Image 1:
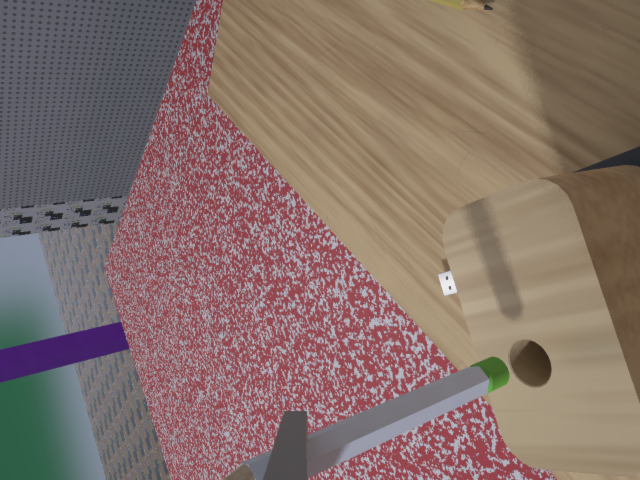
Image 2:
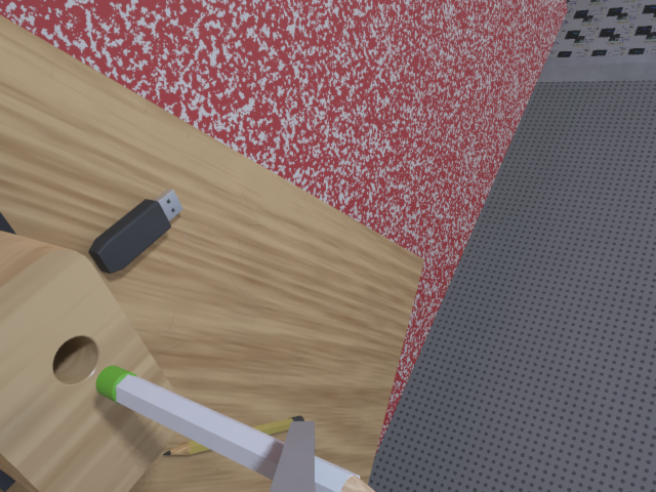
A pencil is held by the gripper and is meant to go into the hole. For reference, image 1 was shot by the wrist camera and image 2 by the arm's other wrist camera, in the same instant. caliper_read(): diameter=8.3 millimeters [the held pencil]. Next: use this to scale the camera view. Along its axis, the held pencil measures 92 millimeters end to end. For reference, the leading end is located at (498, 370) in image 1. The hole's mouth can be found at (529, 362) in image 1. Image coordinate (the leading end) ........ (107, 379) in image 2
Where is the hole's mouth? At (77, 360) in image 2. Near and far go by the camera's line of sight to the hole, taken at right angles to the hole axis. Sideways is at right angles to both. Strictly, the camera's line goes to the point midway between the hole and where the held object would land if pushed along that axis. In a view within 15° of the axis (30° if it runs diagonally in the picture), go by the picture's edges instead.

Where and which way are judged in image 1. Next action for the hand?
It's lined up and straight, so slide it straight in.
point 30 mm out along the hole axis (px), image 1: (460, 394)
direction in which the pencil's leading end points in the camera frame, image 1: [0.80, -0.15, 0.58]
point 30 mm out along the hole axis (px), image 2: (143, 391)
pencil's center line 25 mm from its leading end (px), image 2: (167, 408)
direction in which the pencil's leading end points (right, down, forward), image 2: [-0.80, -0.15, 0.58]
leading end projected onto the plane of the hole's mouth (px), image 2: (78, 365)
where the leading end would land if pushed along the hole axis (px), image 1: (528, 357)
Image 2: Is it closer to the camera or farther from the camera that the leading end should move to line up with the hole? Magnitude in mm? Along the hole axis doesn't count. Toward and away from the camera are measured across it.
1 mm closer
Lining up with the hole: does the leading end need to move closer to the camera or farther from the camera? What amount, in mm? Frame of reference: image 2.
1 mm closer
